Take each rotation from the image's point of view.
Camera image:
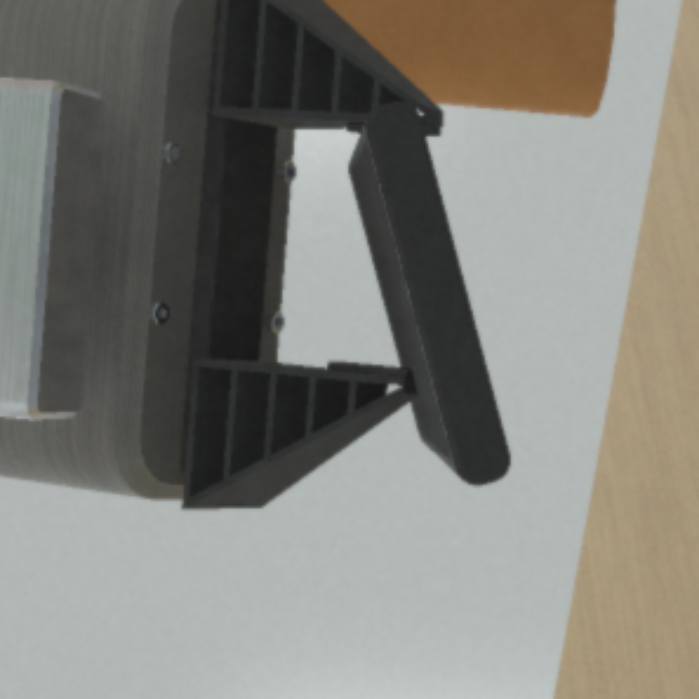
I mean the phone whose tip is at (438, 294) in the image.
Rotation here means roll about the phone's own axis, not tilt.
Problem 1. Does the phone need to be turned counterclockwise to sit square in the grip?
No
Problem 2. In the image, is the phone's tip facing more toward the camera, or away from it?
Toward
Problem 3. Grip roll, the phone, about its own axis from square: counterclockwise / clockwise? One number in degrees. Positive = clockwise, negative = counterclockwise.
-20
